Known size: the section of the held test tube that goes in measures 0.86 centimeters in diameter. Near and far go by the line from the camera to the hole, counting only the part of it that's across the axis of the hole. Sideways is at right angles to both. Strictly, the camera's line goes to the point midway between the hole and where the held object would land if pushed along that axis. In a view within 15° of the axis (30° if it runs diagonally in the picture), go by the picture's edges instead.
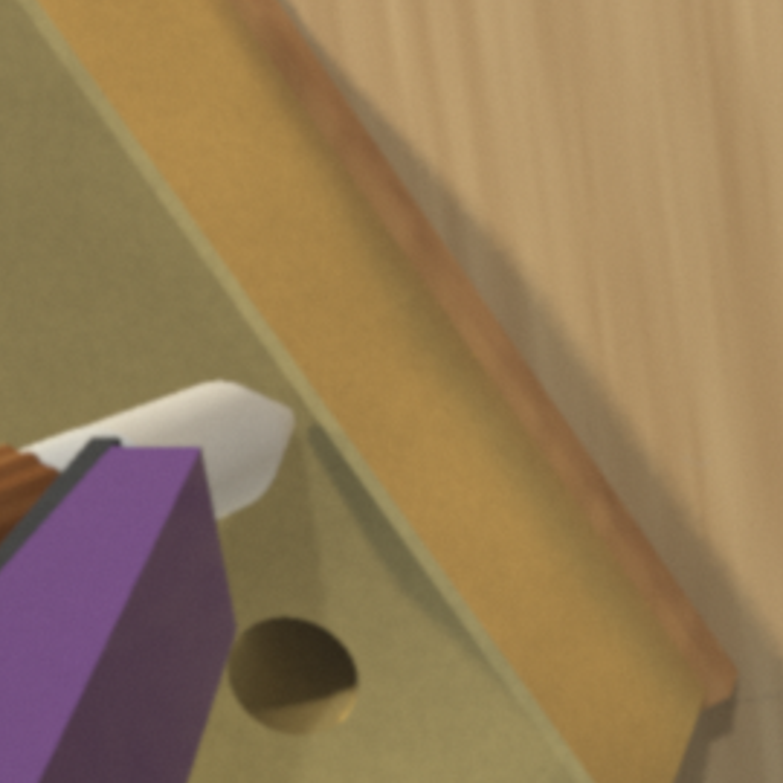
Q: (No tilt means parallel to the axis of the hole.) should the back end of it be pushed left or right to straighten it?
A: right
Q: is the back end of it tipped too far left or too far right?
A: left
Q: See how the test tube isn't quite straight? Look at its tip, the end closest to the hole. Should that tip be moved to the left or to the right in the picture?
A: Left
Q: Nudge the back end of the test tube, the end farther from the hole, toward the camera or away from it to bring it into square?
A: Away from it
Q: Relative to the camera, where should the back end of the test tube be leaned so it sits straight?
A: Away from the camera
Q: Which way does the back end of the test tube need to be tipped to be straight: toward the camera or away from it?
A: The back end needs to be tipped away from the camera.
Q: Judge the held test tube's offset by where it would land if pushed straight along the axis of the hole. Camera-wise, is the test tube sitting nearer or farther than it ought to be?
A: nearer
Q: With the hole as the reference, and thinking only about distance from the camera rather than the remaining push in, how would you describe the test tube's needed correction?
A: Further from the camera
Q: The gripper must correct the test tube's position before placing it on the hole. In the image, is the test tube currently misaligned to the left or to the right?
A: To the left
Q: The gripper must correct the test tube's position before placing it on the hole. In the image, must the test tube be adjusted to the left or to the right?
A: To the right
